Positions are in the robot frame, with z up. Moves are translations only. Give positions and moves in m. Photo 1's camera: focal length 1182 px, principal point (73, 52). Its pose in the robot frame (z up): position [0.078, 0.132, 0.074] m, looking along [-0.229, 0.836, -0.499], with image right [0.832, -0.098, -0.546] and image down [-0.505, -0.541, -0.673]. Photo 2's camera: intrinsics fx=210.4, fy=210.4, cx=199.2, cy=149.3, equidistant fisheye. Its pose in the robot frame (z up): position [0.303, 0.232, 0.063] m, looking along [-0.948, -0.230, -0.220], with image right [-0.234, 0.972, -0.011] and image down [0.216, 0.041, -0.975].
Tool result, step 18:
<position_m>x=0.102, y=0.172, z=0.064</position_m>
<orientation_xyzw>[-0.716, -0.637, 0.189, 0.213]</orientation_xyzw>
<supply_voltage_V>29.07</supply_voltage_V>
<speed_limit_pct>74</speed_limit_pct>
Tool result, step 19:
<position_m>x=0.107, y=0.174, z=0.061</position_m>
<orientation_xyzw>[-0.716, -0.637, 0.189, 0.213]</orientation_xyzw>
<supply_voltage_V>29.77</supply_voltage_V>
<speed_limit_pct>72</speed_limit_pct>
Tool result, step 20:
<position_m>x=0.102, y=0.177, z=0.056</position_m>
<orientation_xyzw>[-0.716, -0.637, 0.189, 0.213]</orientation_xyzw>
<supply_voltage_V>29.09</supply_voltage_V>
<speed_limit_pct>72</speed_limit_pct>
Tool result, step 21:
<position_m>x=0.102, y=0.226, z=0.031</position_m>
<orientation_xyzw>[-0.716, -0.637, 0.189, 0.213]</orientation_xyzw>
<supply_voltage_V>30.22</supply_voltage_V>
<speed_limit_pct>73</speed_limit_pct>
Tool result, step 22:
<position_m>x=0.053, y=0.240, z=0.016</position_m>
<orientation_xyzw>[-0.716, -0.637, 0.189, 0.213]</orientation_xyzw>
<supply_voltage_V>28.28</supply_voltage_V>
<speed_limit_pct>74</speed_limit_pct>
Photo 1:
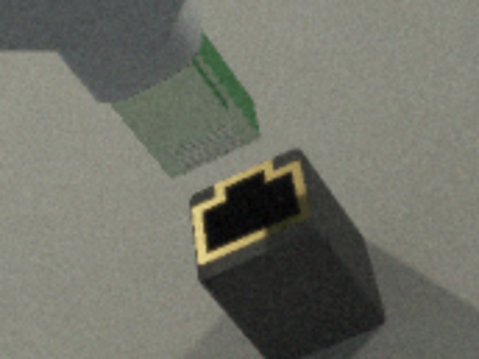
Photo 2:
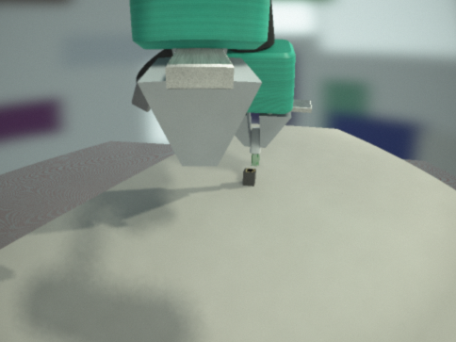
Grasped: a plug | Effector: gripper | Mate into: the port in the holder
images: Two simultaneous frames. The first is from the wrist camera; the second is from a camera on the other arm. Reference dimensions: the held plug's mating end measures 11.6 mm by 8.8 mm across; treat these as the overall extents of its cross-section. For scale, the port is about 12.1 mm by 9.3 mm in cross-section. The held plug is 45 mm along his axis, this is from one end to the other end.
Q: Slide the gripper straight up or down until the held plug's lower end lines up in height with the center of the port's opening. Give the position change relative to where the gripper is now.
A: x=0.000, y=0.000, z=-0.007
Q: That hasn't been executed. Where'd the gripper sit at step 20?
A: x=0.102, y=0.177, z=0.056
